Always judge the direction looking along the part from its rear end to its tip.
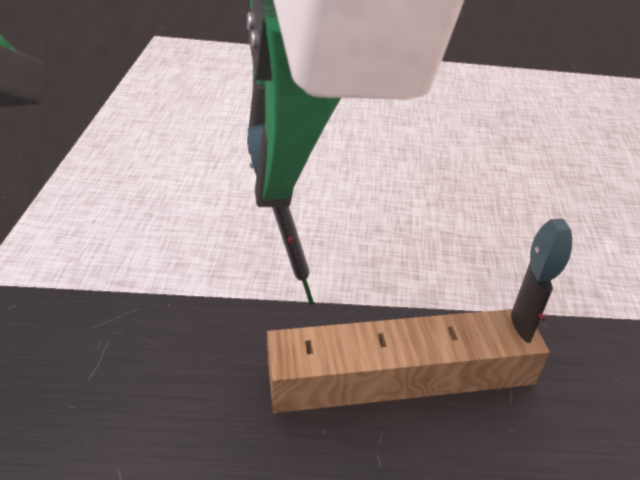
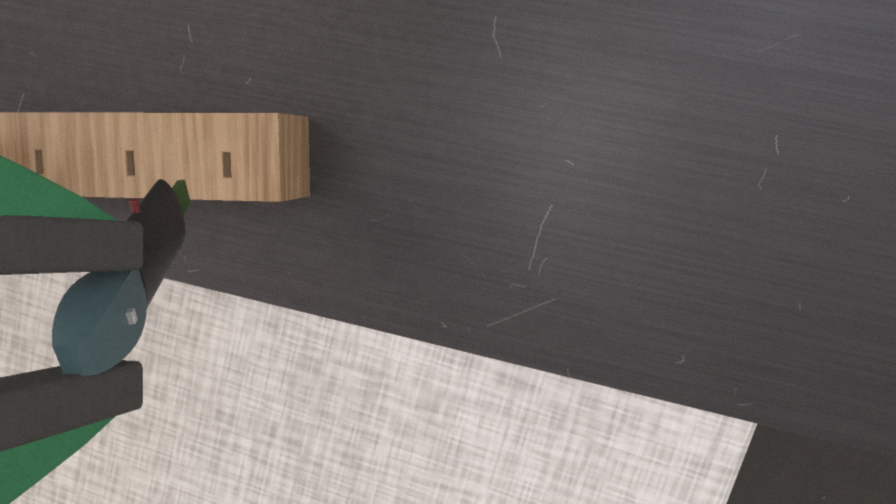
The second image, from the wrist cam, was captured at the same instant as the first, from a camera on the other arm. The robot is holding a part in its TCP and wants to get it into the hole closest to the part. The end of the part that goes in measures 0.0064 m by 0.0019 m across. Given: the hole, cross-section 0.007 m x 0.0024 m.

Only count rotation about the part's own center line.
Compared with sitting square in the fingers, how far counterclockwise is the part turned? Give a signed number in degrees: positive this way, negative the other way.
6
